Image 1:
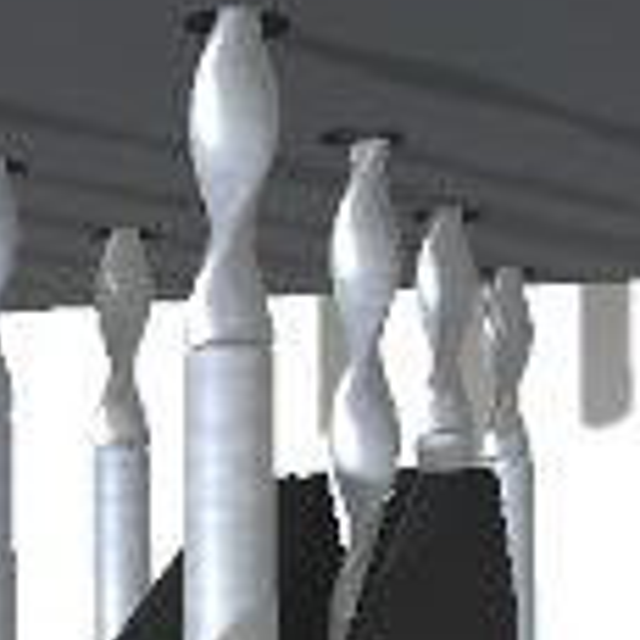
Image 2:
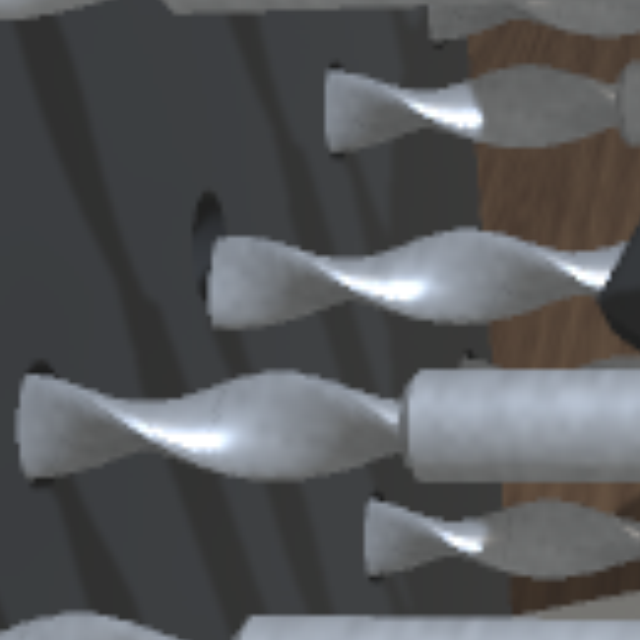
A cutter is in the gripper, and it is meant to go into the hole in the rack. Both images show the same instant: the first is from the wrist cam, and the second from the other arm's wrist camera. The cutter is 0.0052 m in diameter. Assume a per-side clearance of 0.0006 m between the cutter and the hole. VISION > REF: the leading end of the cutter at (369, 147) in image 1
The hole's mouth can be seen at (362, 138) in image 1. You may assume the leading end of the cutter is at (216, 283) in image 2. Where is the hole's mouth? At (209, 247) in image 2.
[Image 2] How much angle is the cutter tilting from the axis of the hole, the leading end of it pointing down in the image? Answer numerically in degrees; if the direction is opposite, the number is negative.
+1
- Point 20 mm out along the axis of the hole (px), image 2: (558, 242)

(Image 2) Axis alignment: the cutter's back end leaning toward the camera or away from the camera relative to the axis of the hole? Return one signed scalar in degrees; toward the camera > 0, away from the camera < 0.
0
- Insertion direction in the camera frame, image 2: [-0.97, -0.01, 0.26]
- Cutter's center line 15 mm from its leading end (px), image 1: (365, 352)
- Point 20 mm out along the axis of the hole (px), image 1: (359, 418)
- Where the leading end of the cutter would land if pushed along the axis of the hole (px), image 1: (369, 145)
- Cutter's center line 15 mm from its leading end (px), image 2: (474, 276)
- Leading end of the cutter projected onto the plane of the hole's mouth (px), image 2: (213, 283)
